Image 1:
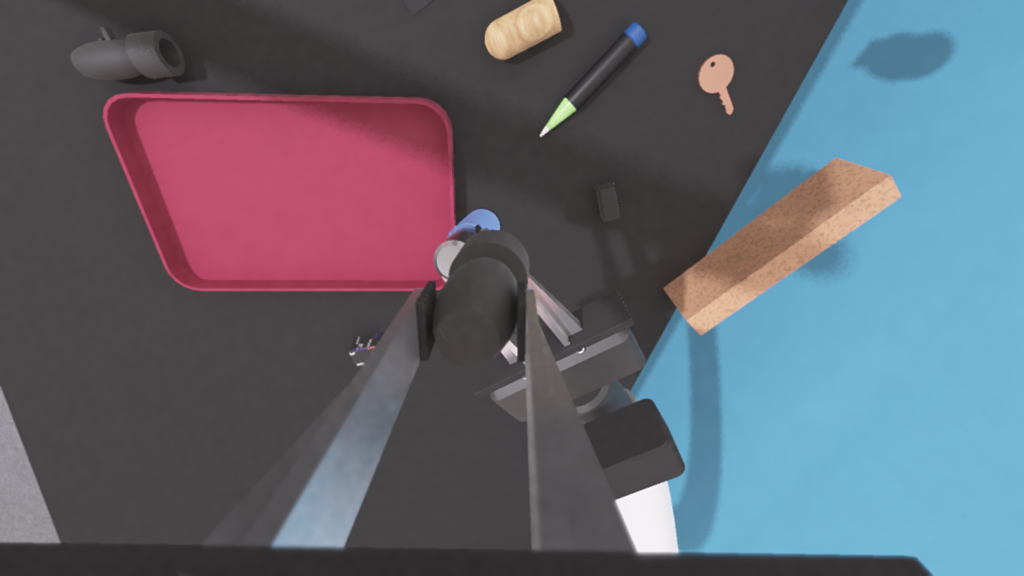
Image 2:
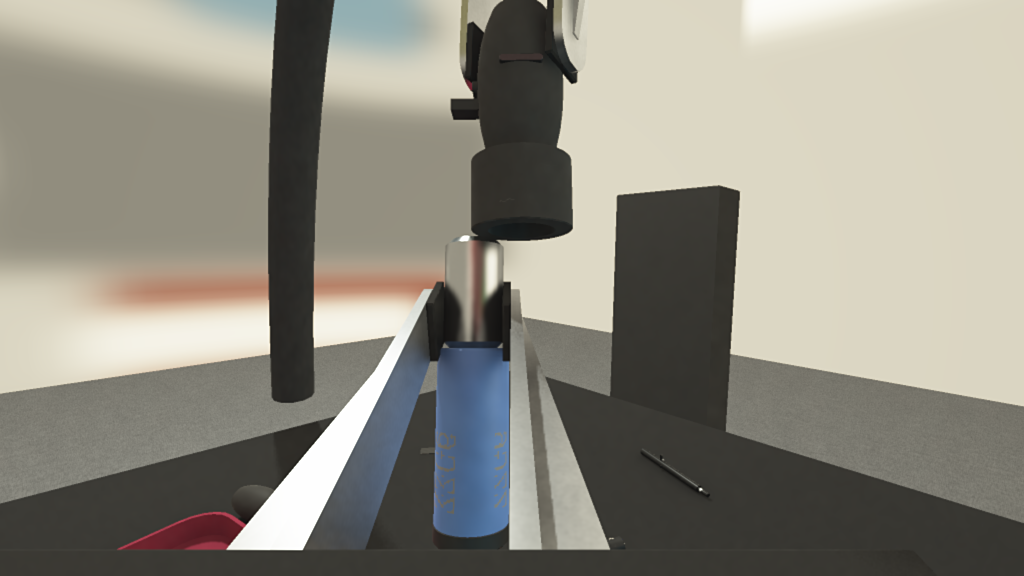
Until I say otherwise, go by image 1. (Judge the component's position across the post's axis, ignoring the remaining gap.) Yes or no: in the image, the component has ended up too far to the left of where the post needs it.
No
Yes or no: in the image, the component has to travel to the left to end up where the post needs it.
Yes
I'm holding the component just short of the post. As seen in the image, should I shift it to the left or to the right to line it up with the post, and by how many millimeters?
To the left, 16.0 mm
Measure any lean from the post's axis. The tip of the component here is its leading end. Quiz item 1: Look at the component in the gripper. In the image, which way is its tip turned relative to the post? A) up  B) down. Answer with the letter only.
A
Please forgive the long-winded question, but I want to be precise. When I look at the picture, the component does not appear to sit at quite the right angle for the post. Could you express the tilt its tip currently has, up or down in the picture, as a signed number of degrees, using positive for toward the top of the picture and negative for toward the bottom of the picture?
+2.3°
